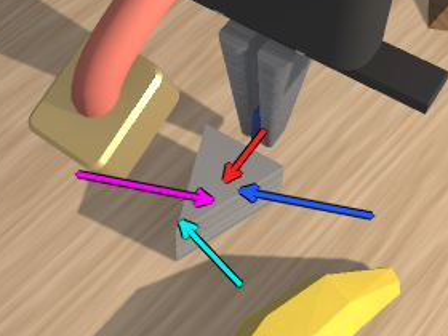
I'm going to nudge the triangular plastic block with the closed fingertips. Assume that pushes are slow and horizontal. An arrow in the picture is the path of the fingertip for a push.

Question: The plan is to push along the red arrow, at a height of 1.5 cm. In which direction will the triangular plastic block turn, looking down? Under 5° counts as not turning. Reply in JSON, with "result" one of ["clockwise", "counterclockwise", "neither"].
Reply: {"result": "neither"}

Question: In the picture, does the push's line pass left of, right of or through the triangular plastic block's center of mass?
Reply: Through it

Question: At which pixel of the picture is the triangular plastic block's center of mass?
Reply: (221, 188)

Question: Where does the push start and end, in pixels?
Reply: From (263, 131) to (226, 179)
